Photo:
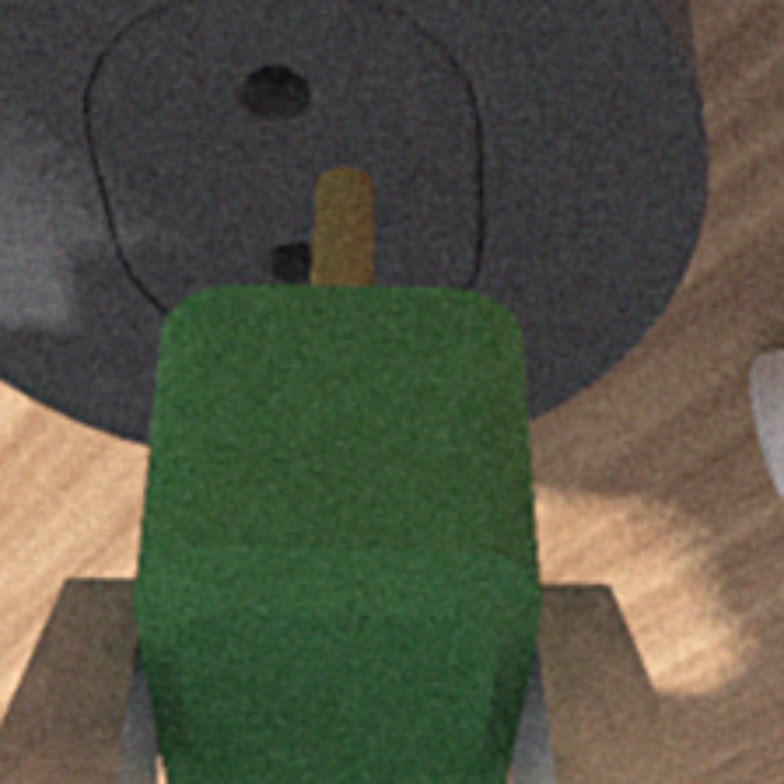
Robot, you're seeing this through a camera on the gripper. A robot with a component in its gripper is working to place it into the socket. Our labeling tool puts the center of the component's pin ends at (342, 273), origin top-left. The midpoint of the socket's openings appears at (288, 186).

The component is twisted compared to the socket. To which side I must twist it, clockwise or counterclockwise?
Counterclockwise

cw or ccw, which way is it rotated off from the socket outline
cw

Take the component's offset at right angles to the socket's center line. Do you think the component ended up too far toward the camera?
No

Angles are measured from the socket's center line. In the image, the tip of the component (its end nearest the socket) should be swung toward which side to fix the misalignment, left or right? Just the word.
right

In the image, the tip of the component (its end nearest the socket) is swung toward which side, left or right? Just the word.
left

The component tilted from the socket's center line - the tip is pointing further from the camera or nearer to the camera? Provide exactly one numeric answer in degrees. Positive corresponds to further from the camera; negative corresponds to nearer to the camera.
1
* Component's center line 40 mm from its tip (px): (336, 697)
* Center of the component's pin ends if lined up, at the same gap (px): (279, 245)
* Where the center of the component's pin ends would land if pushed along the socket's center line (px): (349, 213)
